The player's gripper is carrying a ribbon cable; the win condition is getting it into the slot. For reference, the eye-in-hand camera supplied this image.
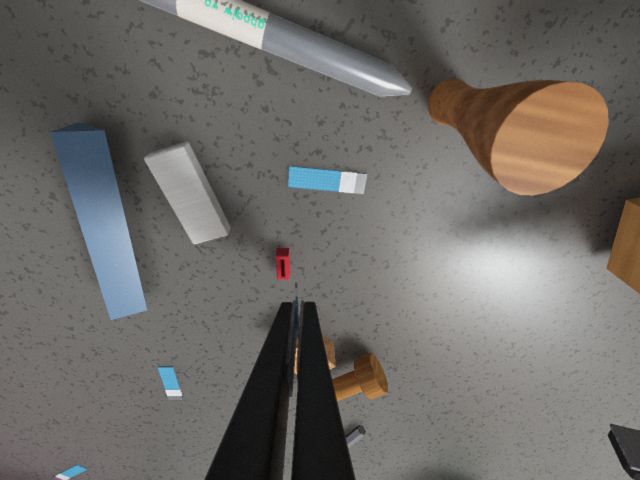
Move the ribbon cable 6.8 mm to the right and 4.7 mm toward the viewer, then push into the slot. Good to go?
No. That move goes the wrong way. Tilt the ribbon cable's rear end 3 degrees to the left and 6 degrees away from the viewer, pivoting on its tip. Shift the ribbon cable 6.8 mm to the left and 4.7 mm toward the viewer. Then slide it straight in.
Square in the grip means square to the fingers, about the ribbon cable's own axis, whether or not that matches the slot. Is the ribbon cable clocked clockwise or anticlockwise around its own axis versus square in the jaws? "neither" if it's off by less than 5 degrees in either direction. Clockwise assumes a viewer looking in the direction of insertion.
neither
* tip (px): (296, 290)
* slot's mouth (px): (282, 268)
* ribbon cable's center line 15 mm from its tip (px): (297, 313)
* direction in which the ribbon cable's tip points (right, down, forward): [-0.09, -0.44, 0.89]
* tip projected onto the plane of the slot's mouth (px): (297, 278)
